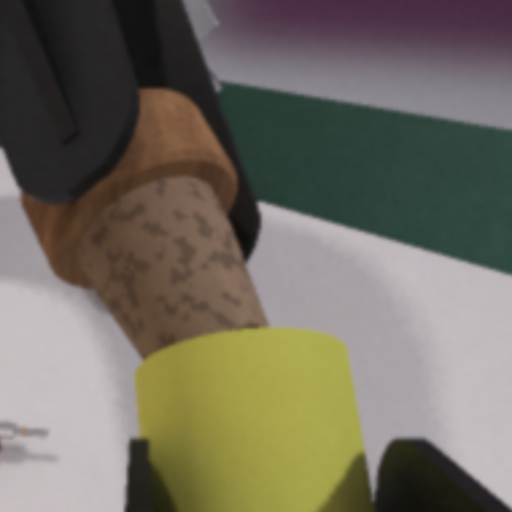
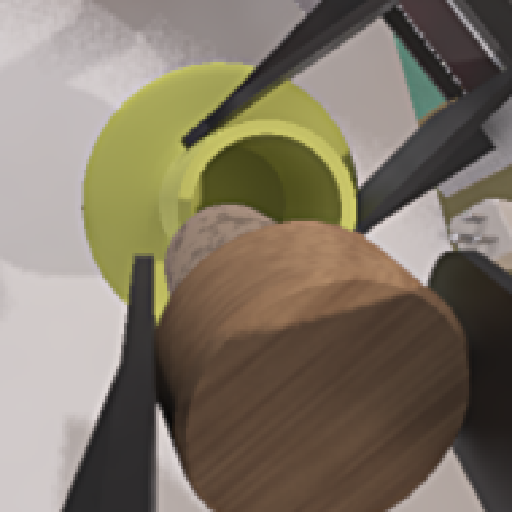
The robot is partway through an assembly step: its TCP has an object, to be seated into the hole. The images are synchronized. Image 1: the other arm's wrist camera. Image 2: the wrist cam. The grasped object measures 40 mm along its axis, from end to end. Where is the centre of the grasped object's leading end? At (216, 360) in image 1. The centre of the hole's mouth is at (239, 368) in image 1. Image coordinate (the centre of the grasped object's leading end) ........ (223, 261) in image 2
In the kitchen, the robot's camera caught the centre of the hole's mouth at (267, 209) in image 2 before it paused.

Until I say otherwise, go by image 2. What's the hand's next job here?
Swing the object's rear end 8° to the left and 18° toward the top of the picture, pivoting on its leading end. Shift the object 8 mm to the right and 8 mm toward the top of the picture. Then push it straight in.
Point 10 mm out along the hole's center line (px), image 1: (231, 300)
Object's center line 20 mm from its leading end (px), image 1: (160, 255)
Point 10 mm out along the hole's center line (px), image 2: (281, 211)
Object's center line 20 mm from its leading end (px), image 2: (267, 325)
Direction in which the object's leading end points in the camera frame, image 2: [-0.18, -0.32, 0.93]
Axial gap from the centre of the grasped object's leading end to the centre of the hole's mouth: 5 mm
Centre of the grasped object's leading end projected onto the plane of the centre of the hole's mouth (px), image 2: (218, 258)
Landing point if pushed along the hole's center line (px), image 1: (220, 393)
